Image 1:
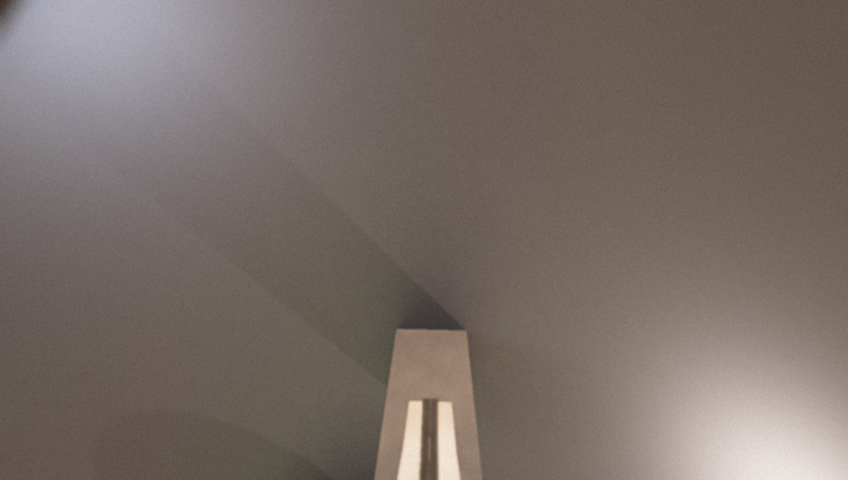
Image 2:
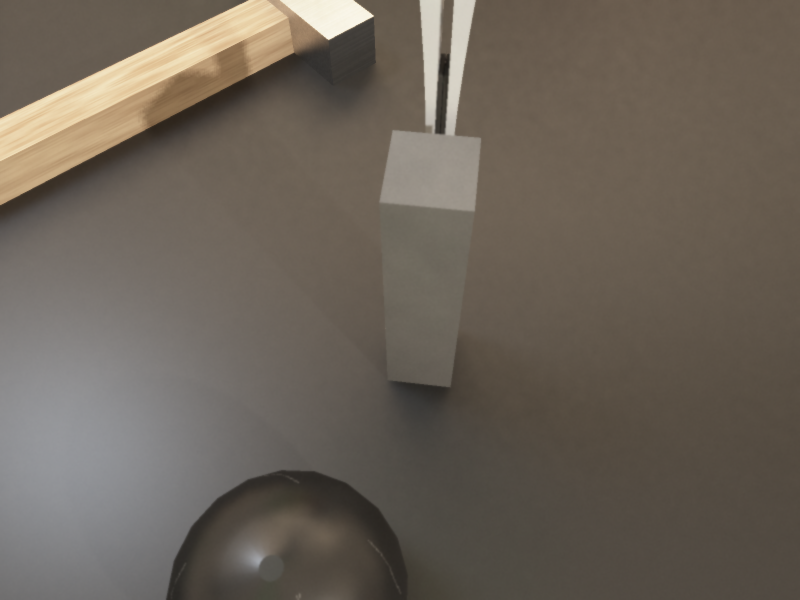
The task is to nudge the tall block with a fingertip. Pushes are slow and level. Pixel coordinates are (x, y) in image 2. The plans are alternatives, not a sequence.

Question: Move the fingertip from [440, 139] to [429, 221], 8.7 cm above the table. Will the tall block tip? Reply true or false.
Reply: true

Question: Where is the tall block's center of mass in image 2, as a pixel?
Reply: [426, 279]

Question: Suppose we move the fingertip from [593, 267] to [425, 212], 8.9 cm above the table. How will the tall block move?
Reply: It starts to tip over.
